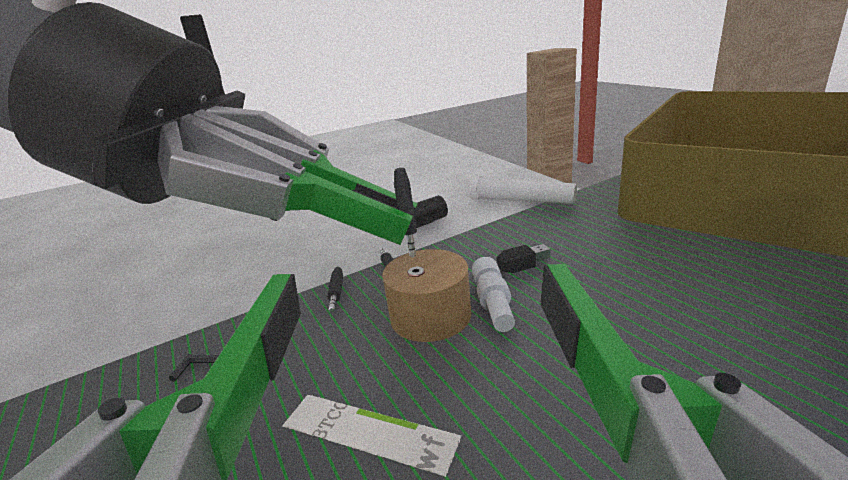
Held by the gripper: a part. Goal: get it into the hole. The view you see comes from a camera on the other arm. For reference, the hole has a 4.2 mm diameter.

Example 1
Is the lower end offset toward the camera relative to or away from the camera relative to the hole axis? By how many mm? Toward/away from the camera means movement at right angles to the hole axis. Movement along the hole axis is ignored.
Toward, 3 mm
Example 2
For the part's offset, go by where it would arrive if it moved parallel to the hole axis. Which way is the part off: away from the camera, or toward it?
toward
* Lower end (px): [413, 256]
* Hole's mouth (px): [415, 270]
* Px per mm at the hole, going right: 1.9
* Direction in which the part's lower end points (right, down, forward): [0.12, 0.90, 0.42]
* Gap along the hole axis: 11 mm
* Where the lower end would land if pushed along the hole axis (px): [415, 273]
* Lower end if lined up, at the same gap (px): [413, 253]
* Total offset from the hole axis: 3 mm
